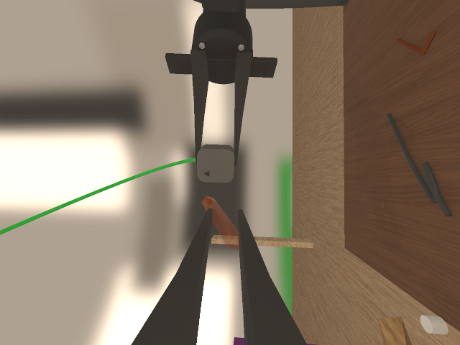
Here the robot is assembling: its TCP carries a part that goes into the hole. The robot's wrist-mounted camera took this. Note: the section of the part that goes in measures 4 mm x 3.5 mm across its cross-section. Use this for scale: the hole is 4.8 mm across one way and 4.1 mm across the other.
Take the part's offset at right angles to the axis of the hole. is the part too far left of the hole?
no

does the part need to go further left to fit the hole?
yes

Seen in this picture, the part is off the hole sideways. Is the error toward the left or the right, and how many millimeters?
Toward the right, 3.0 mm

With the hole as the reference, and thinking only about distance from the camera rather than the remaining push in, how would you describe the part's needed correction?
Closer to the camera

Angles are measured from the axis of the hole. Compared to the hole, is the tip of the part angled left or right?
Left.

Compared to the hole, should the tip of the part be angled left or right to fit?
Right.

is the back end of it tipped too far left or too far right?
right
